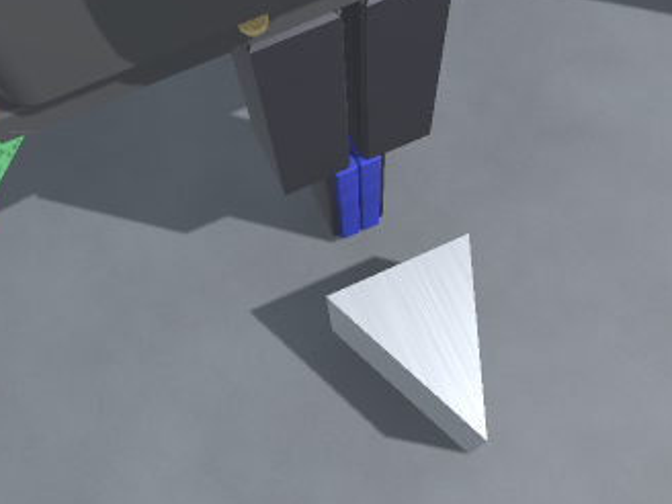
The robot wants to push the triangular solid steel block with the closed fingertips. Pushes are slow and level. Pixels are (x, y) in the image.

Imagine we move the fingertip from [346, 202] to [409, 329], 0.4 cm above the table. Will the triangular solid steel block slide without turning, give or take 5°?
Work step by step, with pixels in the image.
In the image, it goes mostly down.
The center of mass is at [422, 337]. Projected to the push's height, it's at [419, 348].
The push's line passes through the center of mass.
Pushing down, through the center of mass, slides it with almost no turn.
Answer: Yes
